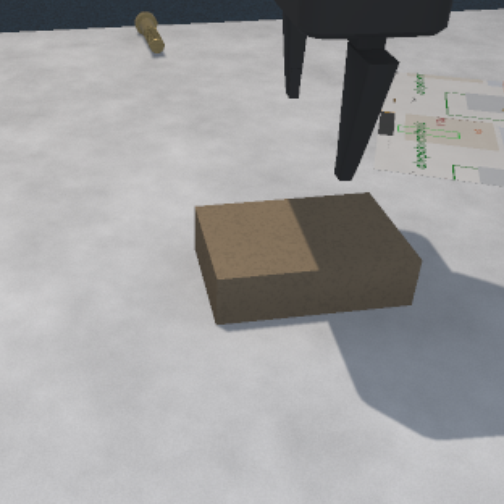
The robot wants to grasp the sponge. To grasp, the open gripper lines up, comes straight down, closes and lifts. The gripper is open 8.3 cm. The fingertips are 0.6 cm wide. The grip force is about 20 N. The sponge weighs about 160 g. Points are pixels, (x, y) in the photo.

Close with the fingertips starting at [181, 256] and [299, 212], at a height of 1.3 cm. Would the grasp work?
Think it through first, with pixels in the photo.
Way in: clear.
The fingers overlap it by 1.5 cm from their tips.
They meet a corner or a slope.
That's too steep for friction to hold.
Answer: No
